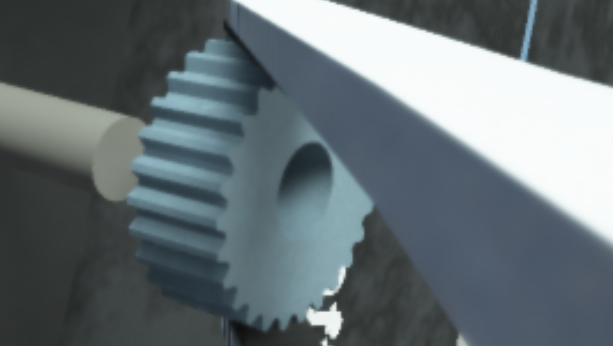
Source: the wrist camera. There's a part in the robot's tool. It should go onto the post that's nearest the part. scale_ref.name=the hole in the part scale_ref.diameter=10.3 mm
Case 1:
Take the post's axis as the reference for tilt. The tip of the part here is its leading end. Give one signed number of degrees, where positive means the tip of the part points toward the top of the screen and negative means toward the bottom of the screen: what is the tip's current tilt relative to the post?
-1.7

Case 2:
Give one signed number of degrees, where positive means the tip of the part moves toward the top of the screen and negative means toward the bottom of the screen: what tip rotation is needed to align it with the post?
1.7

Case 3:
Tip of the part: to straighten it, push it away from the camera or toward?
Away

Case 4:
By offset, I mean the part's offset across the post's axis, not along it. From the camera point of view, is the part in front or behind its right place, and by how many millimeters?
Behind, 2.2 mm

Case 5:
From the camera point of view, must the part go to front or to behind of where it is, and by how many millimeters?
To front, 2.2 mm

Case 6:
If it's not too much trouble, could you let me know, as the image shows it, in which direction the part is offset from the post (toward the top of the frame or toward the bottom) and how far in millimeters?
Toward the top of the frame, 1.7 mm
